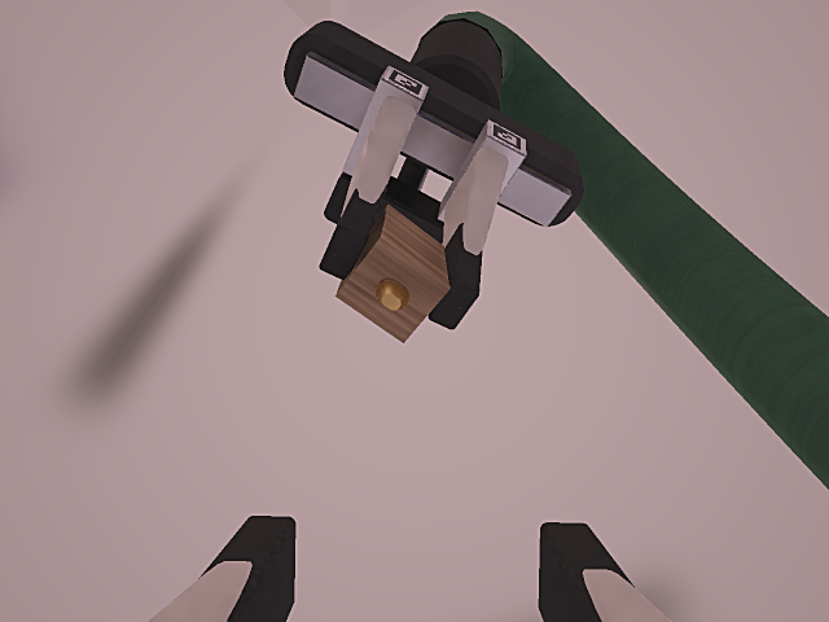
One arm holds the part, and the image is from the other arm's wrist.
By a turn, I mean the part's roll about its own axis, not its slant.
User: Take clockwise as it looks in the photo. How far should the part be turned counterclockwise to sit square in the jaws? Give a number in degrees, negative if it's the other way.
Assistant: 11
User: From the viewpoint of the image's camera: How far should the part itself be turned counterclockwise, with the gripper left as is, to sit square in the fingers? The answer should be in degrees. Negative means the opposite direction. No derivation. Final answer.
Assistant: 11
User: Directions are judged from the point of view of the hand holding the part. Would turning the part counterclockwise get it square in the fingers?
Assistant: no
